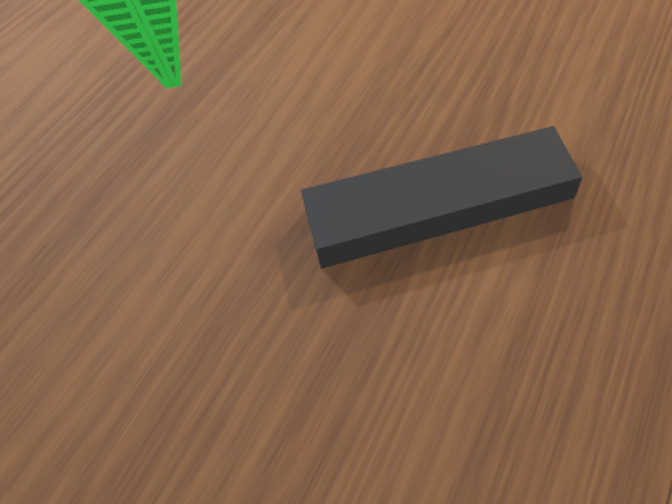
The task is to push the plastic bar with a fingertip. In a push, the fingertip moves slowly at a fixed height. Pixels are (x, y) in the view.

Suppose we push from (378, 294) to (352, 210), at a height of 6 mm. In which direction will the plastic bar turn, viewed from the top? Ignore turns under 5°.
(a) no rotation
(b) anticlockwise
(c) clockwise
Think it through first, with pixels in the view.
In the view, it goes mostly up.
The center of mass is at (442, 194). Projected to the push's height, it's at (442, 199).
The push's line passes left of the center of mass.
Pushing up, left of the center of mass, turns it clockwise.
Answer: c
